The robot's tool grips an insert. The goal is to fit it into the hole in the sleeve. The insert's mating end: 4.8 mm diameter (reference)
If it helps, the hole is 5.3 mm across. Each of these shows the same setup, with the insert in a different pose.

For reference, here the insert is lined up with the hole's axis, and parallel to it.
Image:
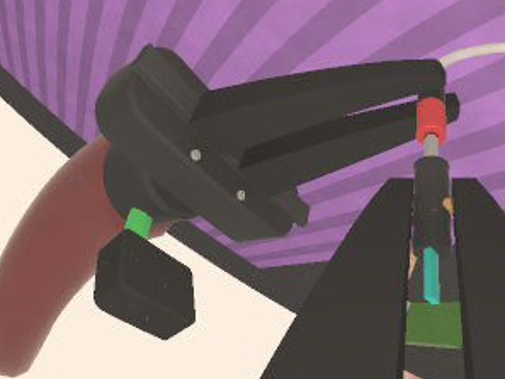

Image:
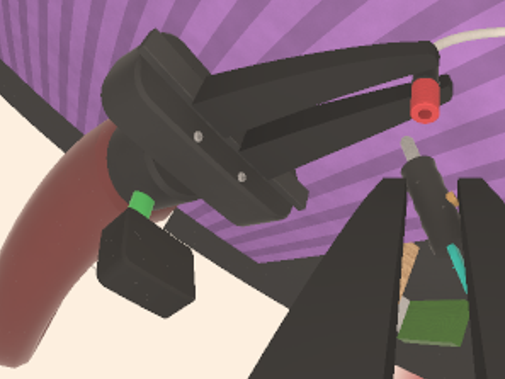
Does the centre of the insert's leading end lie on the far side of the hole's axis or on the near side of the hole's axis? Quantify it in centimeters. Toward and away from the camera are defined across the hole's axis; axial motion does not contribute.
far side, 0.1 cm

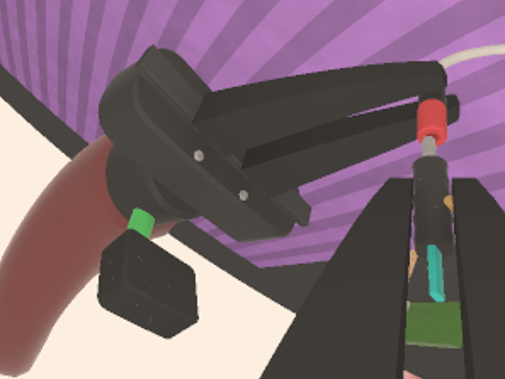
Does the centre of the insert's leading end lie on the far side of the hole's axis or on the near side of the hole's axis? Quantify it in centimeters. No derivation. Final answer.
near side, 0.1 cm
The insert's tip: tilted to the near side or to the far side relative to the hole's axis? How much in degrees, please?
far side, 2.8°
